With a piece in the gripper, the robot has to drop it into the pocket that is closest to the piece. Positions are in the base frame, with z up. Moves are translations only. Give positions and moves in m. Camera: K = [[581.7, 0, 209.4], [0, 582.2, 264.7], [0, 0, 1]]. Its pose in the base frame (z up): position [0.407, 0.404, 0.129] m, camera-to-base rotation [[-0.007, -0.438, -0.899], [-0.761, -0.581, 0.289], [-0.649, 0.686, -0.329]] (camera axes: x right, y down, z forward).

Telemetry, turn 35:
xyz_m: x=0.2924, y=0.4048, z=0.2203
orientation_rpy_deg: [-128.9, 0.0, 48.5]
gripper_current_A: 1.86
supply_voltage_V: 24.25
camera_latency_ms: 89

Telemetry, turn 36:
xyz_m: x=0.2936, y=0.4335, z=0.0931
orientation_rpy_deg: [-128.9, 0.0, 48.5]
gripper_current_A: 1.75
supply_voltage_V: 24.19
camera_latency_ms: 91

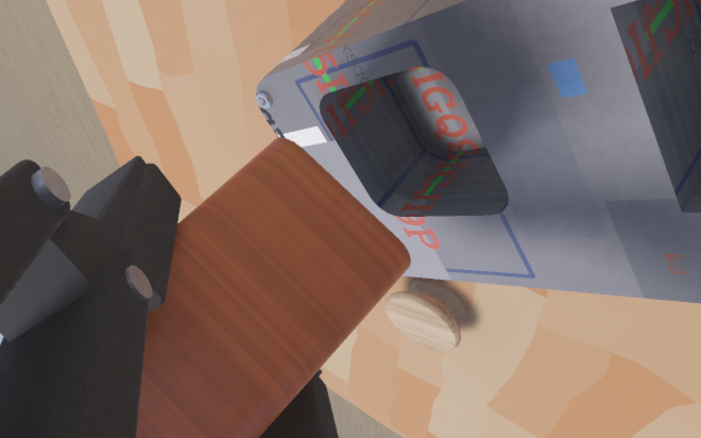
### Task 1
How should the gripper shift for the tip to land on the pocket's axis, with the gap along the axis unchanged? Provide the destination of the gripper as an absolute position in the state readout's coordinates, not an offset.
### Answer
x=0.2919, y=0.4297, z=0.0931

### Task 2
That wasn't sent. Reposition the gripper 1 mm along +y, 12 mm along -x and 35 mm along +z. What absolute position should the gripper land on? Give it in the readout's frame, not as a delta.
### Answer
x=0.2816, y=0.4345, z=0.1281

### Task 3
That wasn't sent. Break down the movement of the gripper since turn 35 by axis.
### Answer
x=0.0012, y=0.0287, z=-0.1272
